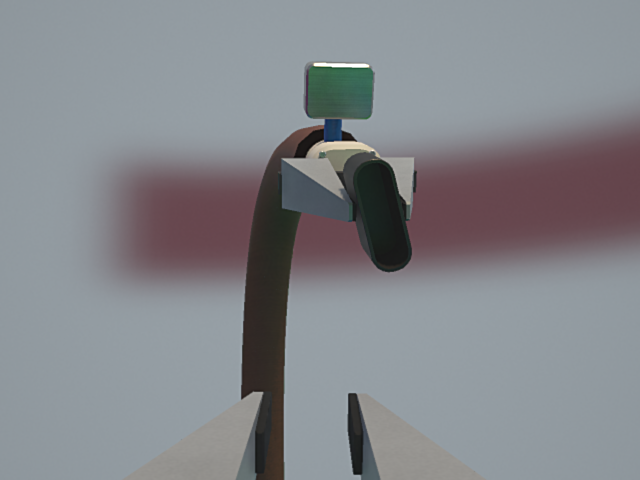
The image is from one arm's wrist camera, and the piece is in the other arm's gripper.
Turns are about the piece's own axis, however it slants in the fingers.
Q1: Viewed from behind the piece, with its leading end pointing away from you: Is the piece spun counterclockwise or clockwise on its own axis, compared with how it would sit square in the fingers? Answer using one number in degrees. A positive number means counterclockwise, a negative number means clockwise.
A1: -14.7

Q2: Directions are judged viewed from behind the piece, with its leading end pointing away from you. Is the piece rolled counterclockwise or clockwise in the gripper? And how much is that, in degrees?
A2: clockwise, 14.7°

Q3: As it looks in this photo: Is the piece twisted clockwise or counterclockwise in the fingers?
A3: counterclockwise

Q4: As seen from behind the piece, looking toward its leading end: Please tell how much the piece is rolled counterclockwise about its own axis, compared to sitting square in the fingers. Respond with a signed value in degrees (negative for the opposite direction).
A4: -14.7
